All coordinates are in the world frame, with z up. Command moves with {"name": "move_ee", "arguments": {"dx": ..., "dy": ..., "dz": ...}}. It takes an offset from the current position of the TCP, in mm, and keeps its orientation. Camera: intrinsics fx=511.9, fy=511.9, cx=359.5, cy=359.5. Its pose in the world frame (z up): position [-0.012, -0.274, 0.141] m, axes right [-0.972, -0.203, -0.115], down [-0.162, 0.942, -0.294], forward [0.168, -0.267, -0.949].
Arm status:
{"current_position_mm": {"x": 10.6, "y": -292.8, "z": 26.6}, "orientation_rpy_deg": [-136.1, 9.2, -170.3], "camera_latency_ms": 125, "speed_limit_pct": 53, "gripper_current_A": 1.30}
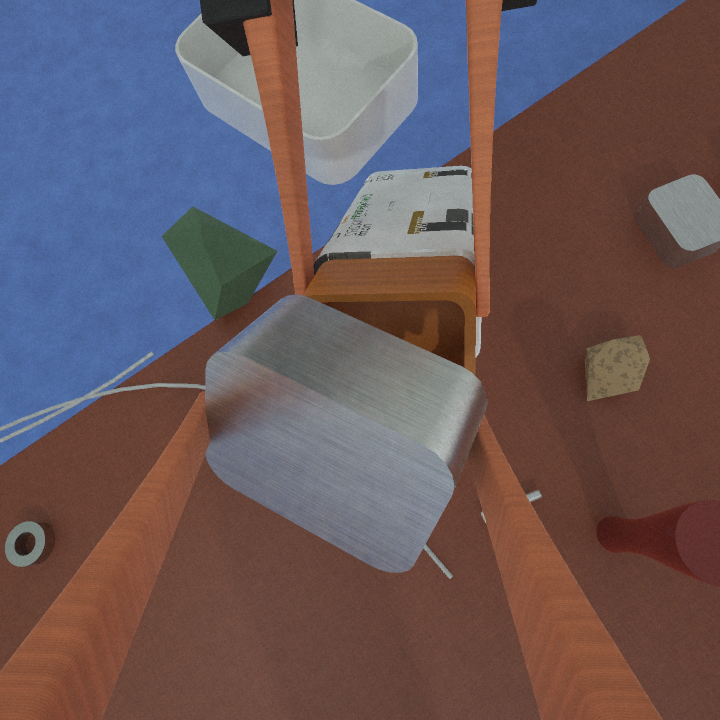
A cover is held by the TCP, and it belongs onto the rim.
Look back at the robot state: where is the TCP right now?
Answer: {"x": 10.6, "y": -292.8, "z": 26.6}

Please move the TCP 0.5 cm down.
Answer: {"name": "move_ee", "arguments": {"dx": 0.0, "dy": 0.0, "dz": -5.0}}
